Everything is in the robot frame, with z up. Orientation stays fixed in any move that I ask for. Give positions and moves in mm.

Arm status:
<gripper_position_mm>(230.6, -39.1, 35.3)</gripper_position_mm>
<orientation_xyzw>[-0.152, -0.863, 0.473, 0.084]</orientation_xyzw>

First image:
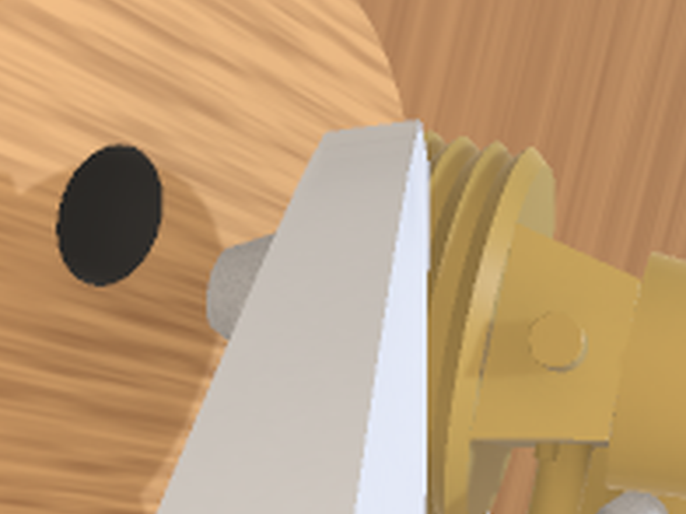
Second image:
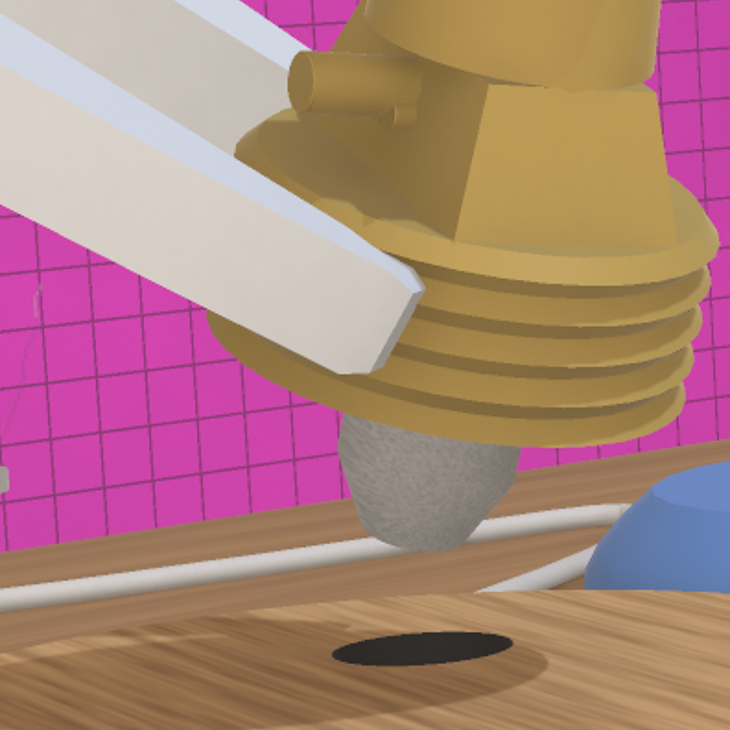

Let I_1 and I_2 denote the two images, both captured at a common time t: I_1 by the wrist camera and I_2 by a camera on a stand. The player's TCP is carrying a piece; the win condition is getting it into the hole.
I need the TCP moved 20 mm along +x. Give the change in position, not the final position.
(20.0, 0.0, 0.0)
